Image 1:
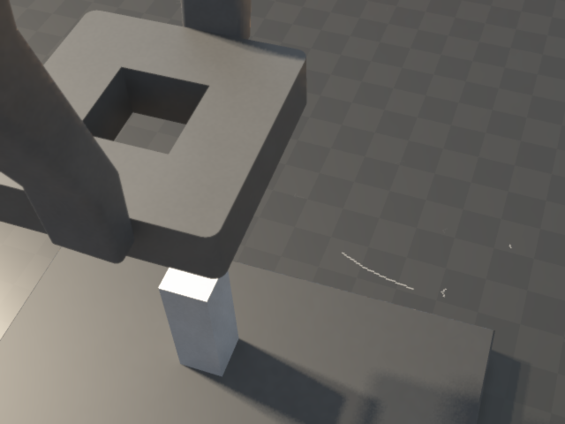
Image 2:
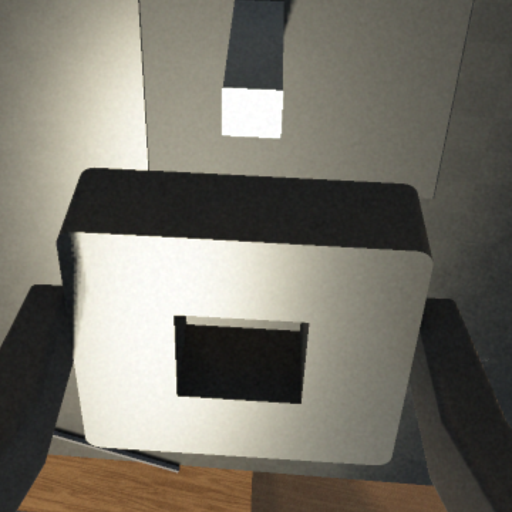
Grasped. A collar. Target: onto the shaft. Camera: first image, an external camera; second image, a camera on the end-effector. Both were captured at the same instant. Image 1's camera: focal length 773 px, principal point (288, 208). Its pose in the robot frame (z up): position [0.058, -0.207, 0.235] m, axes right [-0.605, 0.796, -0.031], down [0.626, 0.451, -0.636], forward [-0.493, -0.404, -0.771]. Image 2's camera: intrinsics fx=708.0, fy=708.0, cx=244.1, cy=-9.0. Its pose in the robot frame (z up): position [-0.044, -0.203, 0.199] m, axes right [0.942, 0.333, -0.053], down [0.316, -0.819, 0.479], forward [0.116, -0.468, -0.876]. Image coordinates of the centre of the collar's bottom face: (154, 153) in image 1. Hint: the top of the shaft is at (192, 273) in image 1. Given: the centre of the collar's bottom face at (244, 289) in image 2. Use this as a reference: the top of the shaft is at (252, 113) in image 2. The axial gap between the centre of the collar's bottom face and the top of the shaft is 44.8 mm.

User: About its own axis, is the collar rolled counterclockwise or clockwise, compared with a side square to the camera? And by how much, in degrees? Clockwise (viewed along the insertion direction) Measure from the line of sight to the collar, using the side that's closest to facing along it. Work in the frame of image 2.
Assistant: 1° counterclockwise
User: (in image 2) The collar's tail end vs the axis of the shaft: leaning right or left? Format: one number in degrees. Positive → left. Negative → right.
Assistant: 0
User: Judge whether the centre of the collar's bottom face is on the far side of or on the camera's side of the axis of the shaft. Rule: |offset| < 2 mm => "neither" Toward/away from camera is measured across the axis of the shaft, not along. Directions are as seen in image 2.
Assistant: Far side
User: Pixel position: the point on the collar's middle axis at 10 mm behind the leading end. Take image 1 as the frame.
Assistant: (146, 119)
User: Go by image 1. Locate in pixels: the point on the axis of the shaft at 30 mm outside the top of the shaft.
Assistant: (176, 198)
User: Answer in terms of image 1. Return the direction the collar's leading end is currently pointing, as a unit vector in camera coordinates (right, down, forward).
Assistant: [0.03, 0.64, 0.77]
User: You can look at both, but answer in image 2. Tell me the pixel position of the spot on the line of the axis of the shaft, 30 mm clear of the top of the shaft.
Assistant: (245, 213)
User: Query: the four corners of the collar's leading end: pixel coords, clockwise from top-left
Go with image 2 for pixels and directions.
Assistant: (78, 165), (420, 183), (380, 391), (103, 374)
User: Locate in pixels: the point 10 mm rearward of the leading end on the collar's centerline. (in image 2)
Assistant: (241, 342)
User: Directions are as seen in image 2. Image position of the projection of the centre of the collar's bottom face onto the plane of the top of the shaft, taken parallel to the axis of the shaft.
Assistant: (254, 122)
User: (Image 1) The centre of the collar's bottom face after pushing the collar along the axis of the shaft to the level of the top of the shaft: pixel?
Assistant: (182, 273)
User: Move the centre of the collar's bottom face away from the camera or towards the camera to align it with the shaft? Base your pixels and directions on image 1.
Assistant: Towards
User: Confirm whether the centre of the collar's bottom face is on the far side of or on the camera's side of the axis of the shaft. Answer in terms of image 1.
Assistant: Far side
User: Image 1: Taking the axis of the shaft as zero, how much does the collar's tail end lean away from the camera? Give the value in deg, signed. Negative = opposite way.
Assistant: 0
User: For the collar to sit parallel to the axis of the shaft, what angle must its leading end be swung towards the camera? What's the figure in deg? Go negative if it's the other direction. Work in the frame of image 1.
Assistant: 0
